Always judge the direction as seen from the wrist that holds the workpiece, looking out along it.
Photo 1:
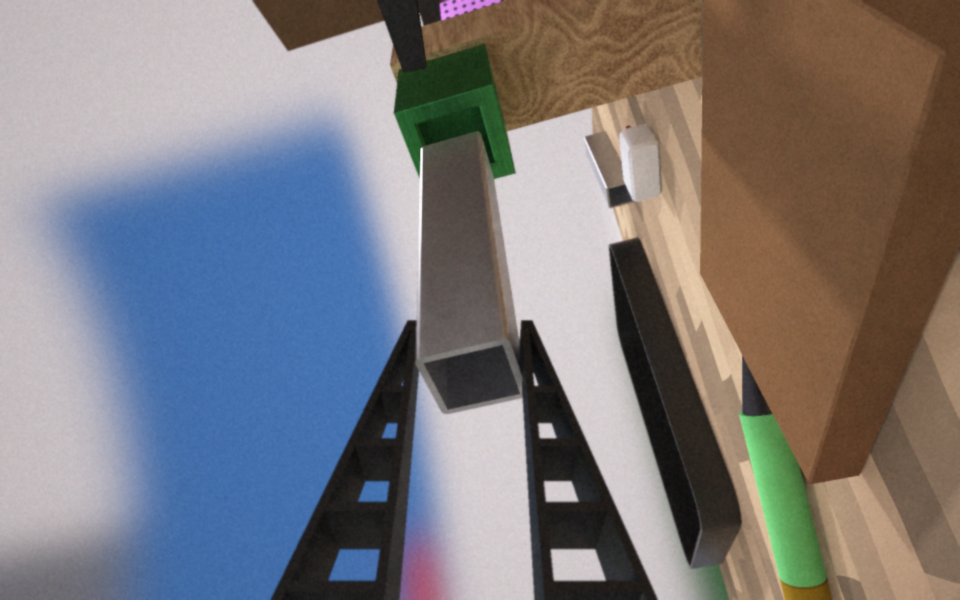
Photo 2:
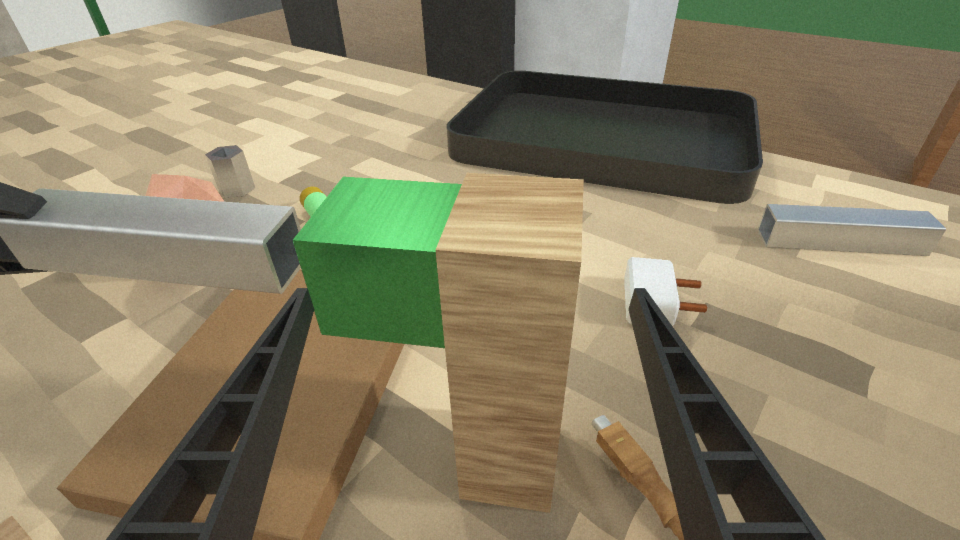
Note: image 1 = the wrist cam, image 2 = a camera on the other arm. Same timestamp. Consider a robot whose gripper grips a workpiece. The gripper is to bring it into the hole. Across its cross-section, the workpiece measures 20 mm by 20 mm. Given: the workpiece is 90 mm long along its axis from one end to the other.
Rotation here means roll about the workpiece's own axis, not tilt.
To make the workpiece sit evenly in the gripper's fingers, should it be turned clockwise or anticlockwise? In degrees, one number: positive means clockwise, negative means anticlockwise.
15
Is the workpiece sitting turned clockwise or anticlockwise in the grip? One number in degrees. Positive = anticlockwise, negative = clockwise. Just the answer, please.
15
